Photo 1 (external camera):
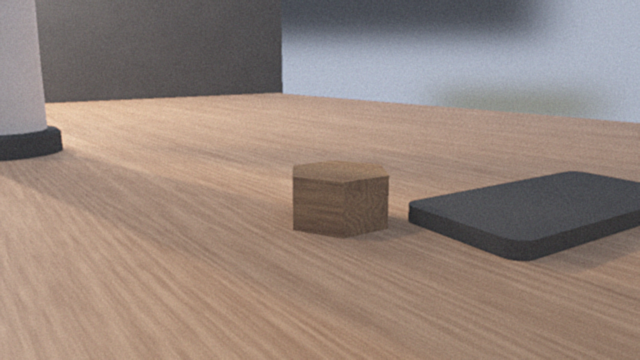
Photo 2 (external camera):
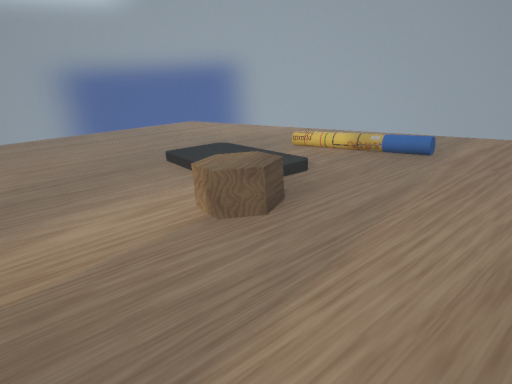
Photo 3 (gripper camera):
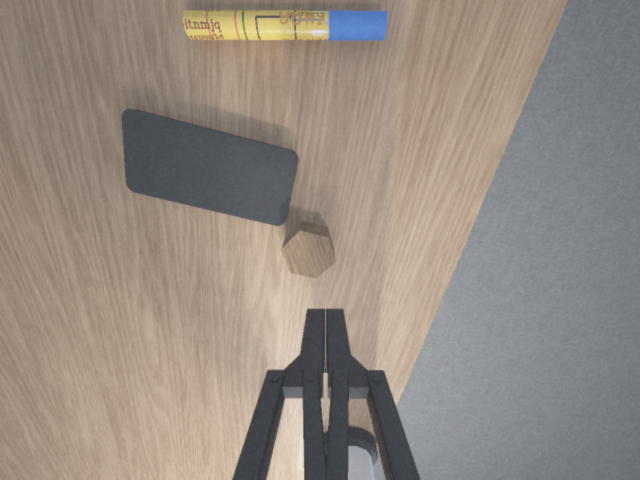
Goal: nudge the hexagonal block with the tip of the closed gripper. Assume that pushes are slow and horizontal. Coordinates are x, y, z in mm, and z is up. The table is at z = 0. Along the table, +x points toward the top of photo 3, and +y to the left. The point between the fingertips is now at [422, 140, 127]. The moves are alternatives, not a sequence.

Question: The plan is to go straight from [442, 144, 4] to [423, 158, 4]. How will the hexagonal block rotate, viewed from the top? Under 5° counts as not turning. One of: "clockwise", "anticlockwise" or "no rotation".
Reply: anticlockwise

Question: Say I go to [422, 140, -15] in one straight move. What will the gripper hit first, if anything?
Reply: The hexagonal block
